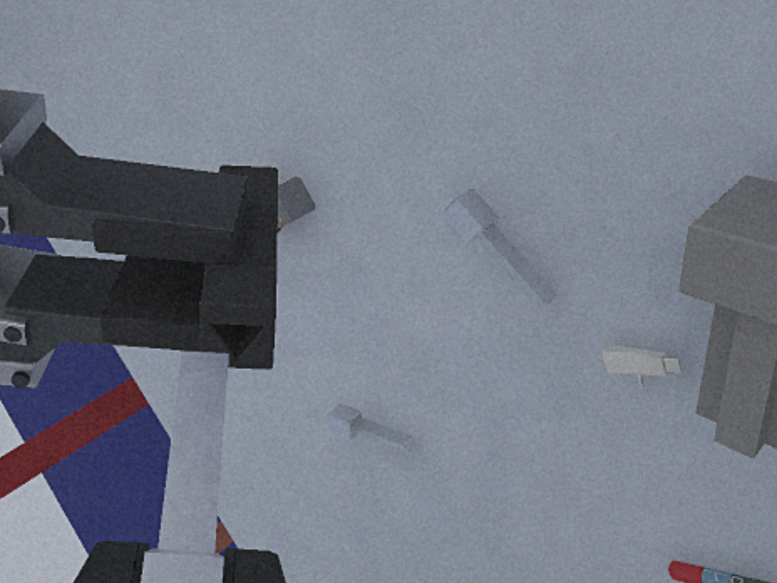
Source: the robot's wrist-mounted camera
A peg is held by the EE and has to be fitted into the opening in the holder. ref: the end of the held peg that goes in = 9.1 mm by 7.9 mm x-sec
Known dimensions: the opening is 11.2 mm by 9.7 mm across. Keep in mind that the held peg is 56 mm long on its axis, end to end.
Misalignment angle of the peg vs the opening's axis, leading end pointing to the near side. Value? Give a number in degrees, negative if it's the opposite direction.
+14

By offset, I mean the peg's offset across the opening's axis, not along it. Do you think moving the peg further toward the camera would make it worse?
Yes

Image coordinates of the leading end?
x=205, y=358

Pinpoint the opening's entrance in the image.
x=237, y=338

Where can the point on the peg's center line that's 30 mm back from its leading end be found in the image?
x=191, y=510

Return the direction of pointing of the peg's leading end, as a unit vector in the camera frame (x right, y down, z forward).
[0.06, -0.70, 0.71]

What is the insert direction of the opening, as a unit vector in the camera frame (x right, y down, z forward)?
[0.06, -0.50, 0.86]

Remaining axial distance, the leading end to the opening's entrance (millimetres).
11.7 mm

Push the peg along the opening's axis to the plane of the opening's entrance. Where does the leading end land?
x=210, y=318
